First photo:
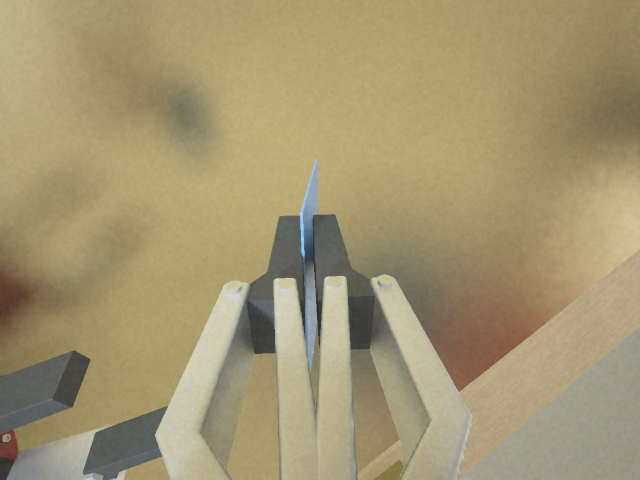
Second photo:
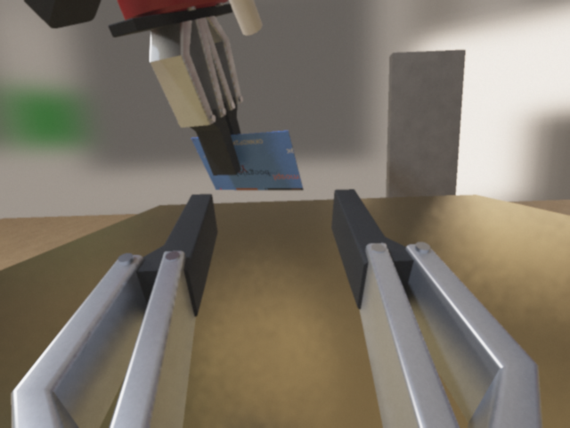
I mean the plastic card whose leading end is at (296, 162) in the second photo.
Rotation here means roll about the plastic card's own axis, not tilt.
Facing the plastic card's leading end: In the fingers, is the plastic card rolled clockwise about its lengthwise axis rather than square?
No

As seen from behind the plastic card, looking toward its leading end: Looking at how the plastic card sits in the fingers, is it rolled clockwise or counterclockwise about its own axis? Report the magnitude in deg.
8 degrees clockwise
